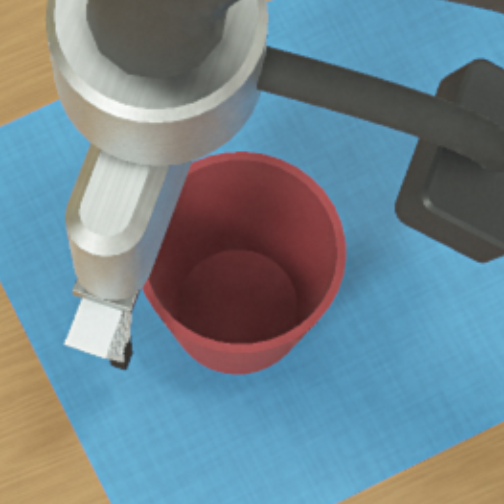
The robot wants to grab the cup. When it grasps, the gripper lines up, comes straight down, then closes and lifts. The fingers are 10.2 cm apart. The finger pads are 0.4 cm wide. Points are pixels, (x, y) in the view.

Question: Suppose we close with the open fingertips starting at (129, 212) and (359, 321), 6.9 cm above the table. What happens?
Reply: It's held firmly, and lifts cleanly.
